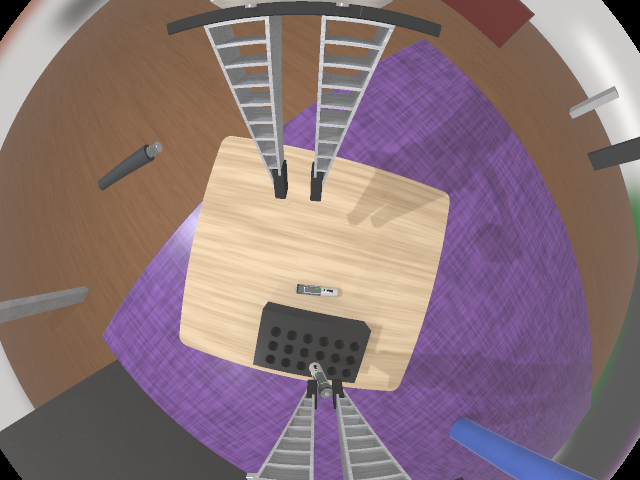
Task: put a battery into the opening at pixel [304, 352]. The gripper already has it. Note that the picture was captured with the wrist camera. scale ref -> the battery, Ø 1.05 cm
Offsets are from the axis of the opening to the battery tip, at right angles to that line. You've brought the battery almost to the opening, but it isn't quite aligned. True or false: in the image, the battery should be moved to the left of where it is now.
True
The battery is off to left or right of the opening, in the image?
Right
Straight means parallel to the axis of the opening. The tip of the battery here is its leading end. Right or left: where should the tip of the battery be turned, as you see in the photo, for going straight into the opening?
right
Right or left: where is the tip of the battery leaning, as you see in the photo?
left
